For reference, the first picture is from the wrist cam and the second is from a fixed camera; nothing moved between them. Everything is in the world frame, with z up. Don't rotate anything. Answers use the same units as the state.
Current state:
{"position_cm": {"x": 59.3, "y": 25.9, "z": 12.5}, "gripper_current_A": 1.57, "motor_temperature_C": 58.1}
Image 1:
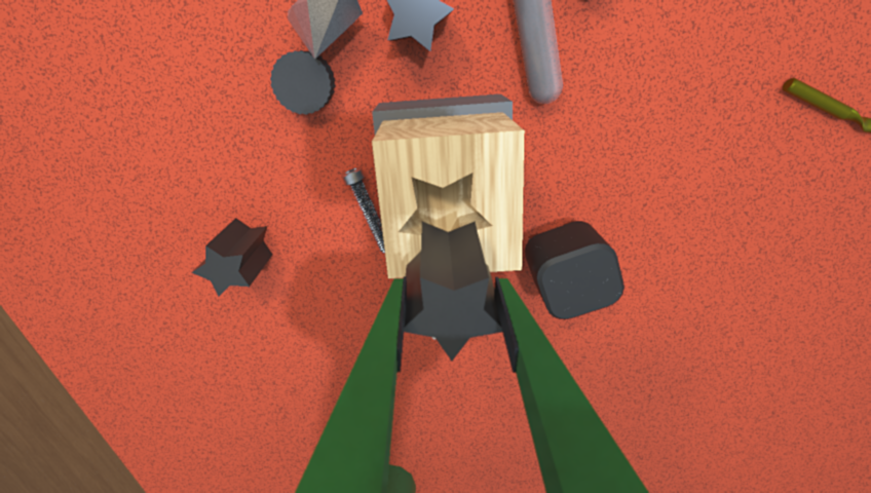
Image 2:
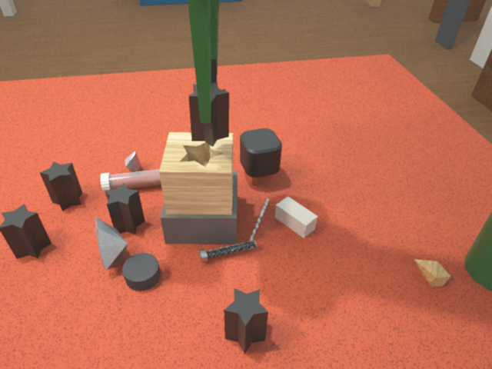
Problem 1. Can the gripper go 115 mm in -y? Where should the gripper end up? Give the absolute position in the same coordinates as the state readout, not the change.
{"x": 59.3, "y": 14.4, "z": 12.5}
